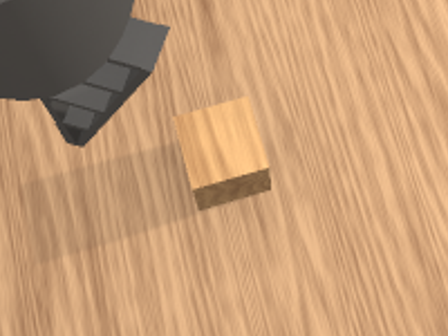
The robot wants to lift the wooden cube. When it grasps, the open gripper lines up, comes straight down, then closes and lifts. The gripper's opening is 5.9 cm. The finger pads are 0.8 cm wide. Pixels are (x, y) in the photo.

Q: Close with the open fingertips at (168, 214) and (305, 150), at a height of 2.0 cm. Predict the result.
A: It's held firmly, and lifts cleanly.
